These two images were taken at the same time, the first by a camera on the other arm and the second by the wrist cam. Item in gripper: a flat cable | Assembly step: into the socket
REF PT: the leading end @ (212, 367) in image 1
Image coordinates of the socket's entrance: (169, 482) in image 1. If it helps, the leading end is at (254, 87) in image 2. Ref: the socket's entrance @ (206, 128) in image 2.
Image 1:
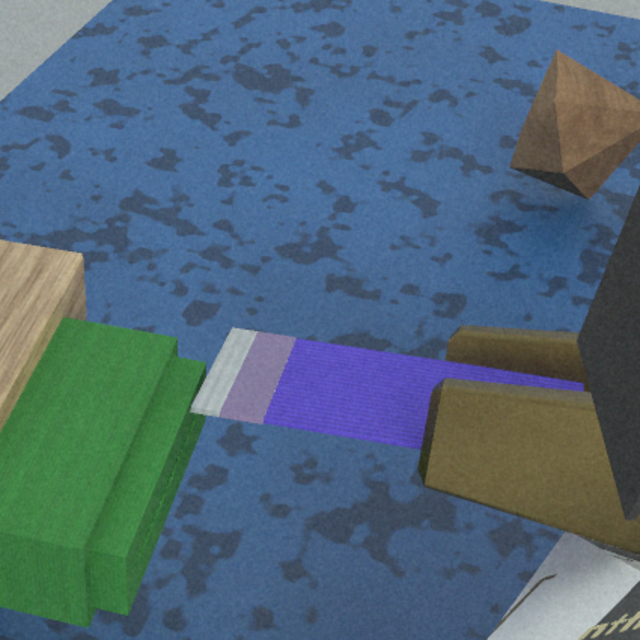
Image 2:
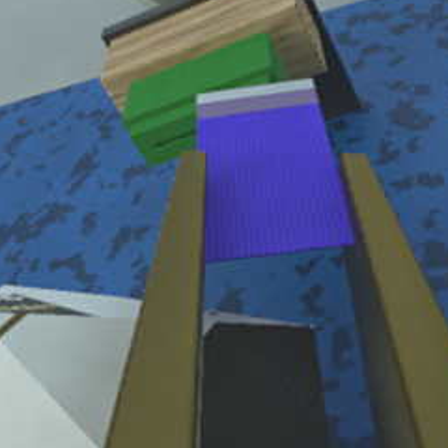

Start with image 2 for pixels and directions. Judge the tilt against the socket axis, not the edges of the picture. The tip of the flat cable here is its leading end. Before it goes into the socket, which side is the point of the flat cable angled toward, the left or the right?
It's angled toward the left.
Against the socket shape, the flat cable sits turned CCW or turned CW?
CW
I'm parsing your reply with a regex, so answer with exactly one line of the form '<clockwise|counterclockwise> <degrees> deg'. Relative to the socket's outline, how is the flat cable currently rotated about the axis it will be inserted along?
clockwise 16.5 deg
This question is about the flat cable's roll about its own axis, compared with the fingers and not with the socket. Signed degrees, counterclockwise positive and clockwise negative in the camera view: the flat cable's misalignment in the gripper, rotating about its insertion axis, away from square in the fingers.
9.3°
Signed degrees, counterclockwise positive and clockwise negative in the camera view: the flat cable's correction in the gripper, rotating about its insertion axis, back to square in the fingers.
-9.3°
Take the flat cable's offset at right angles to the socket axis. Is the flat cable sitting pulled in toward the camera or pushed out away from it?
Pulled in toward the camera, 13.9 mm.
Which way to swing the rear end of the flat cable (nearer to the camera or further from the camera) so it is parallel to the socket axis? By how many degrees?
0.9° further
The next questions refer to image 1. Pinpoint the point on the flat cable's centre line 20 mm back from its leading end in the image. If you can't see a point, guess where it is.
(350, 389)
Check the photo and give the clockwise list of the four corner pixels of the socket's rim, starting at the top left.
(196, 411), (196, 417), (139, 560), (138, 554)
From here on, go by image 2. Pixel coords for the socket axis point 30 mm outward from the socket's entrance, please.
(203, 214)
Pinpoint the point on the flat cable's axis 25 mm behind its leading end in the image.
(263, 154)
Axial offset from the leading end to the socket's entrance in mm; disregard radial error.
1.7 mm
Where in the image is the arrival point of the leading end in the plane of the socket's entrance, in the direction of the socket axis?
(254, 83)
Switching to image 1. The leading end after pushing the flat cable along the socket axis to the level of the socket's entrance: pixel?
(201, 365)
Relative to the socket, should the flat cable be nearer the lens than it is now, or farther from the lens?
Nearer
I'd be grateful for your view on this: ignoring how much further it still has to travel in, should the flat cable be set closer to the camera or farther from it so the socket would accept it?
closer
